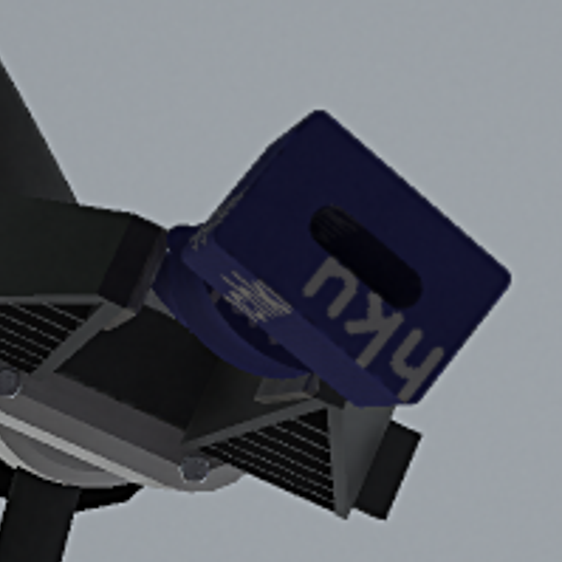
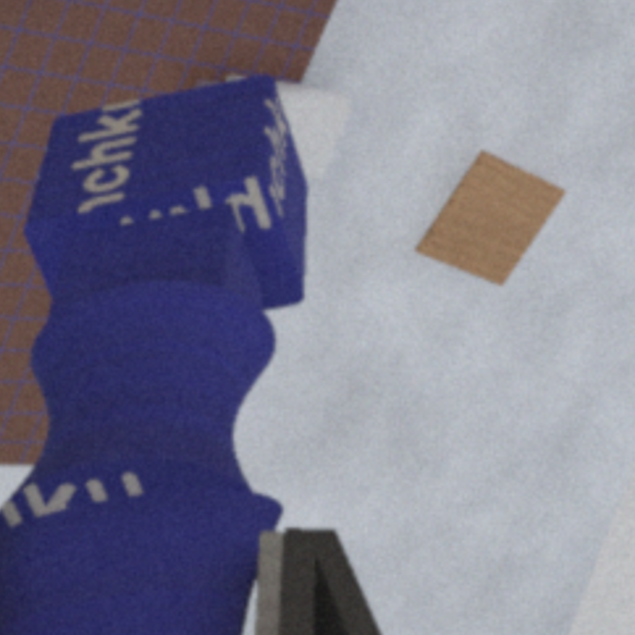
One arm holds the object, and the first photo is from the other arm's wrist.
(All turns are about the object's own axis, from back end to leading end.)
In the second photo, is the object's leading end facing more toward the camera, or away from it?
away
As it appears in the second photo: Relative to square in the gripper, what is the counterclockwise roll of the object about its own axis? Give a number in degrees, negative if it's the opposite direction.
14.7
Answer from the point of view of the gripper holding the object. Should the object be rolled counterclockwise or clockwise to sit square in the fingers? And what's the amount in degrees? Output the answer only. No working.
clockwise, 14.7°
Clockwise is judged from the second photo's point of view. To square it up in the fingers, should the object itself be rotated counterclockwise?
no
